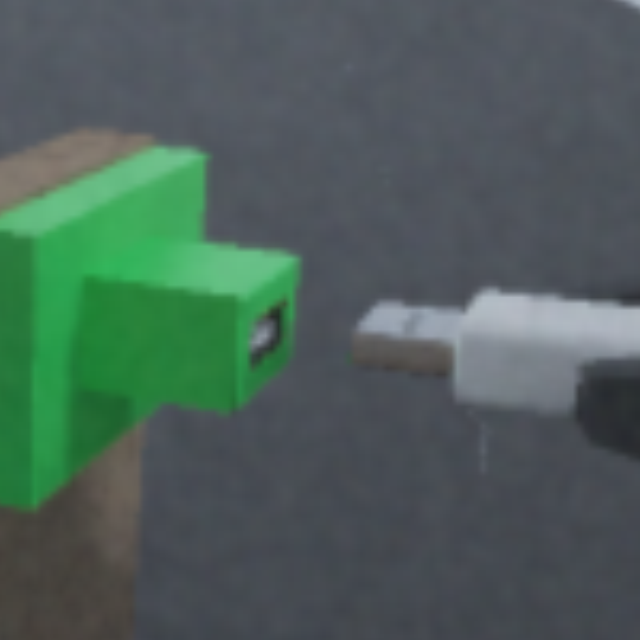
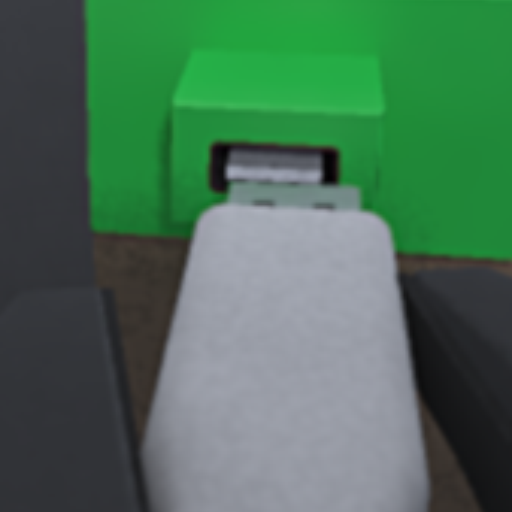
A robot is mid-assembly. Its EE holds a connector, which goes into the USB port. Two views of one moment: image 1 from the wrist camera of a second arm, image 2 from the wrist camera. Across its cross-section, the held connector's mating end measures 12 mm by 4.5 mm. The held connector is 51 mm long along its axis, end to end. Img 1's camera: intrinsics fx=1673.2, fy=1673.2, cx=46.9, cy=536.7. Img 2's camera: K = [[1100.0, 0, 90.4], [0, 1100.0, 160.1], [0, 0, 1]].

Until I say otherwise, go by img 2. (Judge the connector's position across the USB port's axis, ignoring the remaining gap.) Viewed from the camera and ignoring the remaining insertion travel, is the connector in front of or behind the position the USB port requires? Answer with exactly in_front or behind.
in_front

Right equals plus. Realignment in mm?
-2.3 mm
